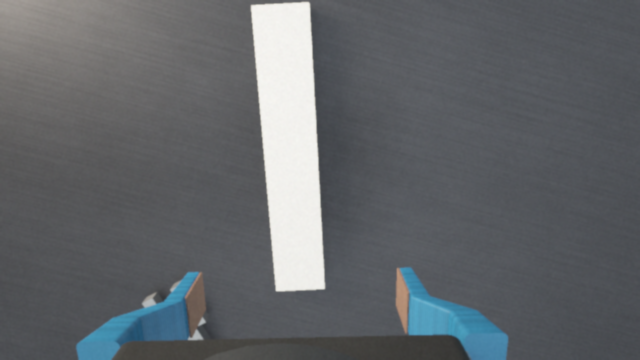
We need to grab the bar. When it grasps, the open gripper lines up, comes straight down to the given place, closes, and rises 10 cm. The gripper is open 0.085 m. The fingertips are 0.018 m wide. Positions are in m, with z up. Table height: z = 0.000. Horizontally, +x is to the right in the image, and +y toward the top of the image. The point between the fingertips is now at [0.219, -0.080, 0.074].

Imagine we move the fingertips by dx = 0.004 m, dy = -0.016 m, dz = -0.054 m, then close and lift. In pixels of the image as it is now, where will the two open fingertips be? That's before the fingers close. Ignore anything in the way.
[238, 267] and [384, 264]

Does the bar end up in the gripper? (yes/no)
no
